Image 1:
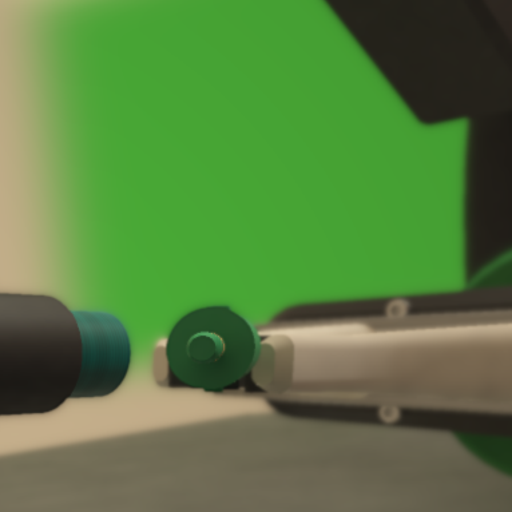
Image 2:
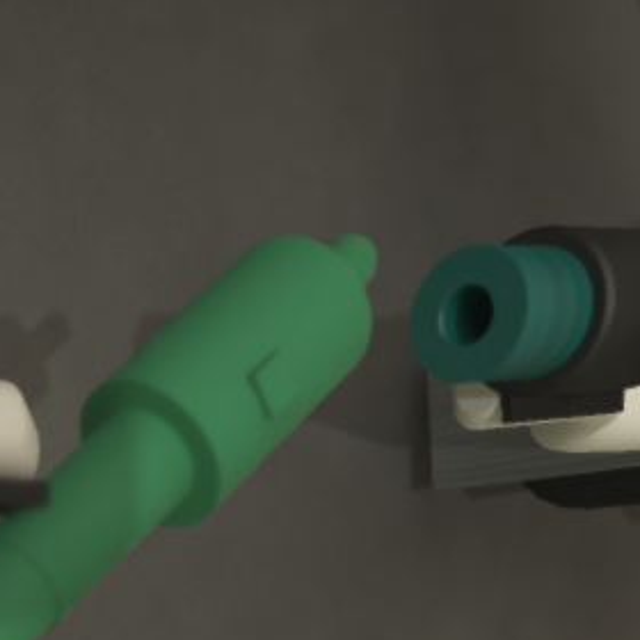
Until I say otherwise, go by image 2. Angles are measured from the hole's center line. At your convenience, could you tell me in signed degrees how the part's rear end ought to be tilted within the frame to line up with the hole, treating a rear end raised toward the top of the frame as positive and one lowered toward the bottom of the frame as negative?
+28°
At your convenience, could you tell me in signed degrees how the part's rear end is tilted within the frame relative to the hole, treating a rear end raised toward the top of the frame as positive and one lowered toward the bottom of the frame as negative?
-28°
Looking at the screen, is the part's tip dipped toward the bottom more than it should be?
No
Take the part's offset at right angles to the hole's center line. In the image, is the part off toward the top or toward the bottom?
Top
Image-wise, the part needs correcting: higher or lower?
Lower
